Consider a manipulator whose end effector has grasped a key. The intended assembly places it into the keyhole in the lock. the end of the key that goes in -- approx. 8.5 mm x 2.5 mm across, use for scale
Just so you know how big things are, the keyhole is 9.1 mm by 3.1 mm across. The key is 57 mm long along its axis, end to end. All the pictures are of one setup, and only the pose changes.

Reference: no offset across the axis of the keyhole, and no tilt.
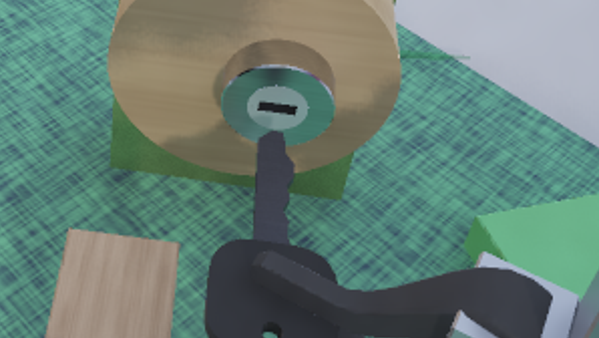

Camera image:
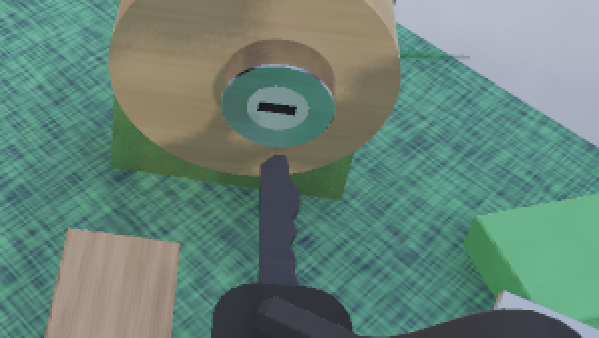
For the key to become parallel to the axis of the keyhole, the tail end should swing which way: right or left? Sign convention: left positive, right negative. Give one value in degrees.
2
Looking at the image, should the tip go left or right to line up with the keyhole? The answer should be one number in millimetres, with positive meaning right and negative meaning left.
-0.9
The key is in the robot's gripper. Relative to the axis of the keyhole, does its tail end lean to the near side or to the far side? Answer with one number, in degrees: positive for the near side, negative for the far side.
-3
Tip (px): [280, 158]
